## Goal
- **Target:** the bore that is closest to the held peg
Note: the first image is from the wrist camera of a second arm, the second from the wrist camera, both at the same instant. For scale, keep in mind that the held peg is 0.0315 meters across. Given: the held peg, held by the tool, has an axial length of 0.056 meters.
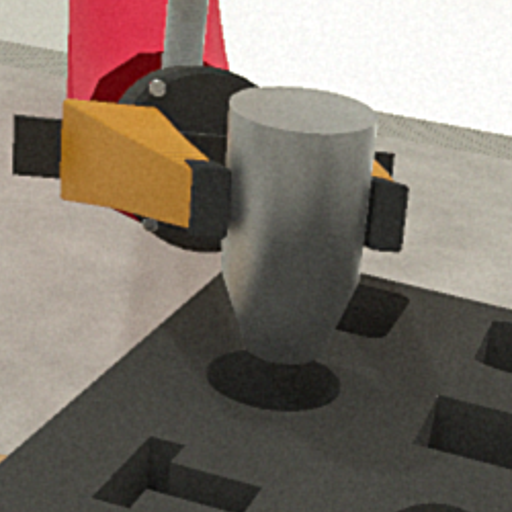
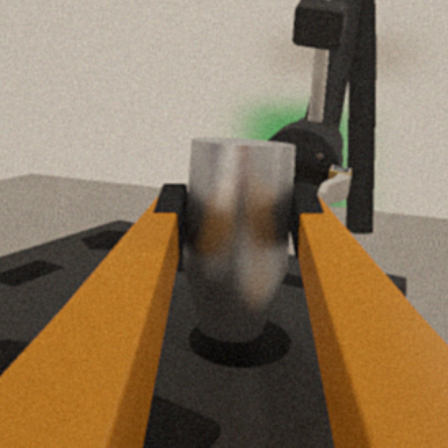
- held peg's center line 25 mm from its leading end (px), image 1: x=292, y=246
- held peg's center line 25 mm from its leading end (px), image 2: x=236, y=244
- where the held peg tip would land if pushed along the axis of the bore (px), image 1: x=281, y=368
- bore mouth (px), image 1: x=274, y=378
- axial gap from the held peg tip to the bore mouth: 6.3 mm
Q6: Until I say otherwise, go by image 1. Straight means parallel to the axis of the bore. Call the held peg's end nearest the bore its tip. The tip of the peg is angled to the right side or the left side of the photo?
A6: It is angled to the right side.
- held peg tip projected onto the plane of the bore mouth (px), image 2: x=230, y=347
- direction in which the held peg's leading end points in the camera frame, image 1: [-0.11, 0.82, 0.56]
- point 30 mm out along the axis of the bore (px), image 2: x=241, y=244
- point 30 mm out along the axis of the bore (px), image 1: x=288, y=258
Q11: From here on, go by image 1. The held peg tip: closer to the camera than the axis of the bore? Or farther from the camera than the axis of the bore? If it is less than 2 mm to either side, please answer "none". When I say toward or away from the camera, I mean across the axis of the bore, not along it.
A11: farther
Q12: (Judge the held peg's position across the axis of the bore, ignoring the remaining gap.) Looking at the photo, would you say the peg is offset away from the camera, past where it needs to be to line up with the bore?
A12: Yes
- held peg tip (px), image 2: x=230, y=327
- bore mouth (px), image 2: x=239, y=338
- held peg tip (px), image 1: x=284, y=344
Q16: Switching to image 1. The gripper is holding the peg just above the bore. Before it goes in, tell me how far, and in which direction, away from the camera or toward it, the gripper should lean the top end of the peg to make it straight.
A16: 3 degrees, away from the camera
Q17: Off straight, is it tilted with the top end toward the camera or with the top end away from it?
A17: Top toward
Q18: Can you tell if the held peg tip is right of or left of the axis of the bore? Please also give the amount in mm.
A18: 1.5 mm right
